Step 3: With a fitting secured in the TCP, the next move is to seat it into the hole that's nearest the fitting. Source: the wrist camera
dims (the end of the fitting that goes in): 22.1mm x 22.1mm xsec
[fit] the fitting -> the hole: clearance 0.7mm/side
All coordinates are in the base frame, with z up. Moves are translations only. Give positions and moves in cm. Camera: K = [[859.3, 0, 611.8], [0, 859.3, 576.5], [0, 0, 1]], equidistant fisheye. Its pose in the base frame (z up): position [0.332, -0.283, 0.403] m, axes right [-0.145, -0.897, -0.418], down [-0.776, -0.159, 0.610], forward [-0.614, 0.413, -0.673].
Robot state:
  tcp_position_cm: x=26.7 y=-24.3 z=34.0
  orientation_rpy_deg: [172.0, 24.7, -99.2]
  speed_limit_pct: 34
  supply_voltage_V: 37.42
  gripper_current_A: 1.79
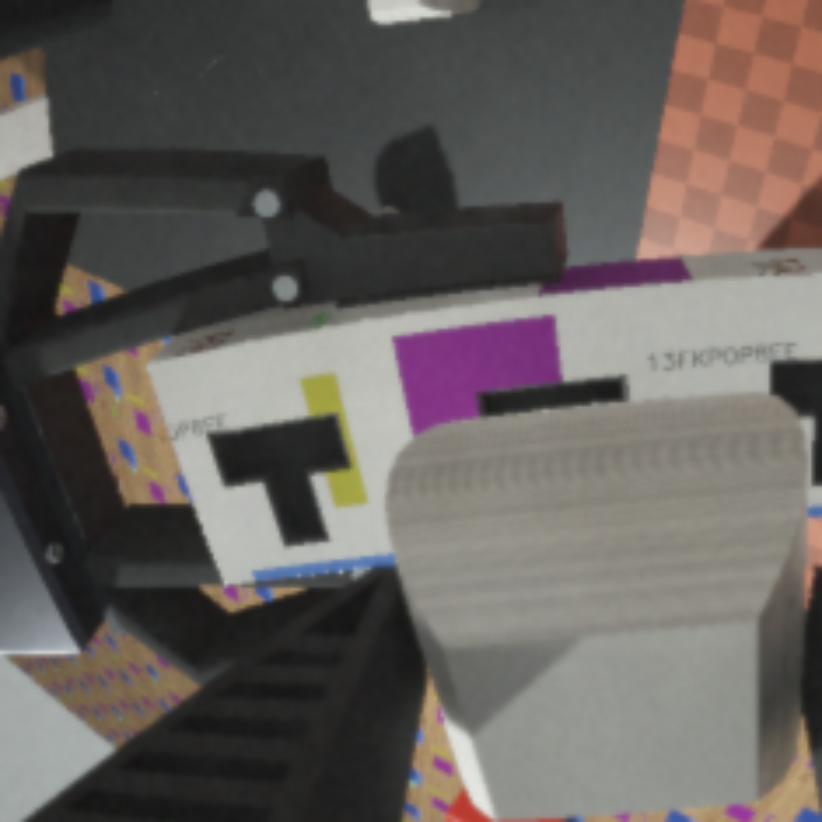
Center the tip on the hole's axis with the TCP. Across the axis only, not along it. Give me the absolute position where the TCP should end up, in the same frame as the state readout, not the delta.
x=26.5 y=-23.6 z=34.4

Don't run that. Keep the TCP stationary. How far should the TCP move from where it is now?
x=0.0 y=0.0 z=0.0
